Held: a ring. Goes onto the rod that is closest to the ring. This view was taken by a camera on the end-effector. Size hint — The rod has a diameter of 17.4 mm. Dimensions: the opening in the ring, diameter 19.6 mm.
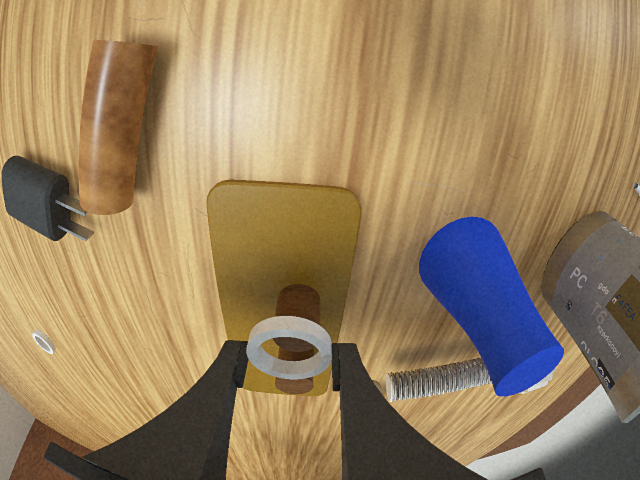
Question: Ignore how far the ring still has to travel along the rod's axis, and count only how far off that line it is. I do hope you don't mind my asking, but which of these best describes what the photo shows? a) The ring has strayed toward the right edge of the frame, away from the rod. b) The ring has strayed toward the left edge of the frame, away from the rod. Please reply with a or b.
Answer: b
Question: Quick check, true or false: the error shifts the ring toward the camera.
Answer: True
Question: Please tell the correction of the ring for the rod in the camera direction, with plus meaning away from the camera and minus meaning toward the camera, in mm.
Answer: +8 mm
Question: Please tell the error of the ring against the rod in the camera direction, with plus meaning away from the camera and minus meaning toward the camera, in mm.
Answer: -8 mm
